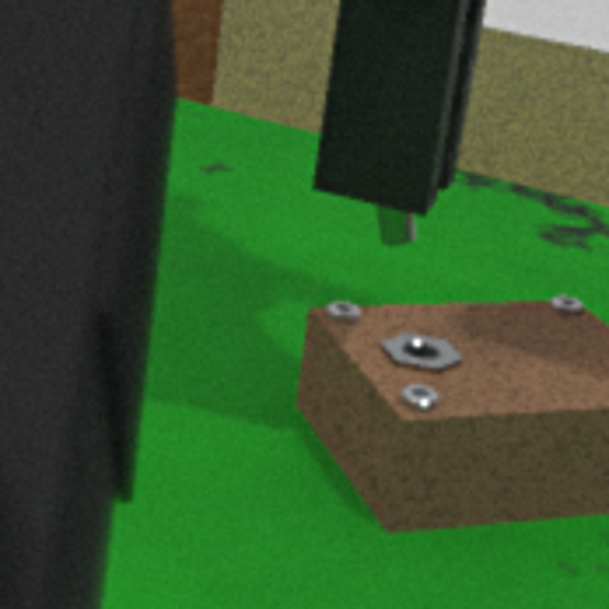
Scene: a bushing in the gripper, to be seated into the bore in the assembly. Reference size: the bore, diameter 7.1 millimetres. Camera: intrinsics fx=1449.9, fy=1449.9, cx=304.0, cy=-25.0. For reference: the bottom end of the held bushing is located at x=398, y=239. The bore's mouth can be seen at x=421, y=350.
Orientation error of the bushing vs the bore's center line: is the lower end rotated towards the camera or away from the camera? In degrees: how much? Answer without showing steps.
Away, 3°

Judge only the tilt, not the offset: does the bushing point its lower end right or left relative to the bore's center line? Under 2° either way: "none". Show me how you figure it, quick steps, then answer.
Lower end at x=398, y=239
10 mm back along its center line: x=391, y=189
If it were straight, that would be at x=405, y=188
The difference has a component of 14.1 px left
At about 5.36 px/mm, that's 14.1 / 5.36 = 2.6 mm
Its rear end leans asin(2.6 / 10) = 15° that way, so its lower end points right
=> Right

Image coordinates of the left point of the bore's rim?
x=403, y=347

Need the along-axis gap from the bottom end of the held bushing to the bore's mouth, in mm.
21.3 mm

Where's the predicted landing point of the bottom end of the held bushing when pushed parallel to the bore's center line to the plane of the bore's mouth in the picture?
x=384, y=345
